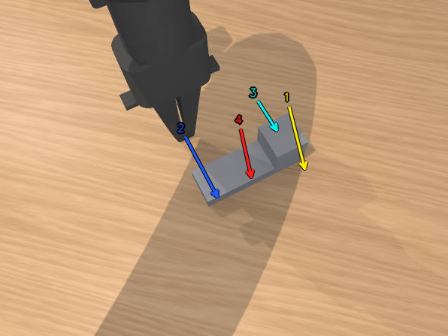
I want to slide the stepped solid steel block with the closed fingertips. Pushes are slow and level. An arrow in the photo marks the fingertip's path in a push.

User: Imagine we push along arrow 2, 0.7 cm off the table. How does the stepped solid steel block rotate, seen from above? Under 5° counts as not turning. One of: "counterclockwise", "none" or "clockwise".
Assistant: counterclockwise
